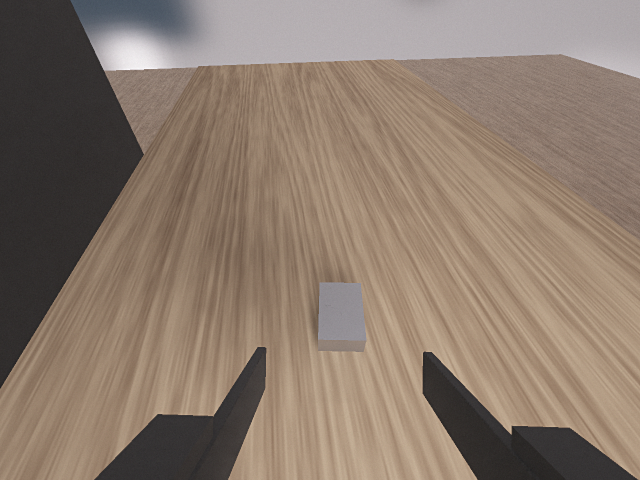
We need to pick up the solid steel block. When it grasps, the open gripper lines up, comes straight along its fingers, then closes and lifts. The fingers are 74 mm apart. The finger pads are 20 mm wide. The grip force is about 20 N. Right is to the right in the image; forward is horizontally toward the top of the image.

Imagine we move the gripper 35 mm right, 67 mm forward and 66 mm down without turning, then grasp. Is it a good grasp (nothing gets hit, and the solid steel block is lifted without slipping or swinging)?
No
